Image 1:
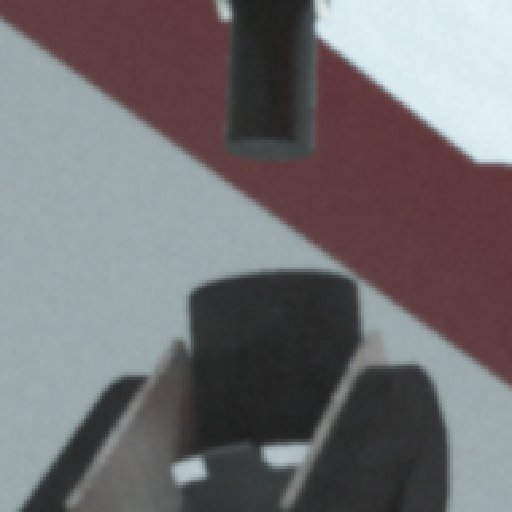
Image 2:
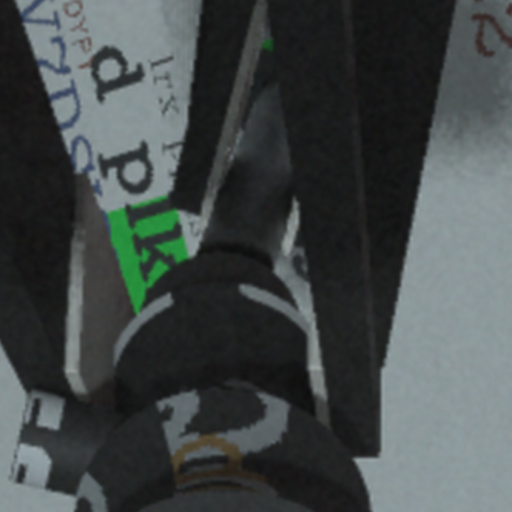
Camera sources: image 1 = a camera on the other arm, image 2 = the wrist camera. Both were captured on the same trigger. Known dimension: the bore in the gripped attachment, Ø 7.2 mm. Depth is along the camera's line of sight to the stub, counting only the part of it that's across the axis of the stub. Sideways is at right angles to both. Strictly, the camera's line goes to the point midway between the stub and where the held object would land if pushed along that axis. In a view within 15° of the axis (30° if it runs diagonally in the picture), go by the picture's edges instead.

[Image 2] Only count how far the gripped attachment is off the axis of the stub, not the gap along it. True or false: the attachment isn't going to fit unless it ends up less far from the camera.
True
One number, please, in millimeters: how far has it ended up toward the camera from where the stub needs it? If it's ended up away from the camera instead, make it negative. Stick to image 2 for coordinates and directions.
-1.5 mm
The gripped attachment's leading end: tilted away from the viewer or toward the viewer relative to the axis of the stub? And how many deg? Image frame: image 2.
Away, 2.8°
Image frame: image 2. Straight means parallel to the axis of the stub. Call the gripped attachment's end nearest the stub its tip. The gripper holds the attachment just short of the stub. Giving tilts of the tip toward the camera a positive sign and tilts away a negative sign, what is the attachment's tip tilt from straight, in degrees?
-2.8°
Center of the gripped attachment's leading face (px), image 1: (273, 288)
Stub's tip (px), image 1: (269, 150)
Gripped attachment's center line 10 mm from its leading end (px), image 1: (283, 418)
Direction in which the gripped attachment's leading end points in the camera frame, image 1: [-0.10, -0.97, 0.20]
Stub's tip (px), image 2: (233, 268)
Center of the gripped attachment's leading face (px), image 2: (220, 331)
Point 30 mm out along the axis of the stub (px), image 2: (186, 409)
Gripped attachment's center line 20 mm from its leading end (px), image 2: (222, 430)
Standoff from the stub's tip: 10.4 mm
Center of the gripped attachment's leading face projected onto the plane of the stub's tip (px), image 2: (234, 287)
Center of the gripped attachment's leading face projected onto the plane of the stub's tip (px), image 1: (277, 155)
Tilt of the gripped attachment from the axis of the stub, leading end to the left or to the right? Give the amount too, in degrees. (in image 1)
Left, 6.2°
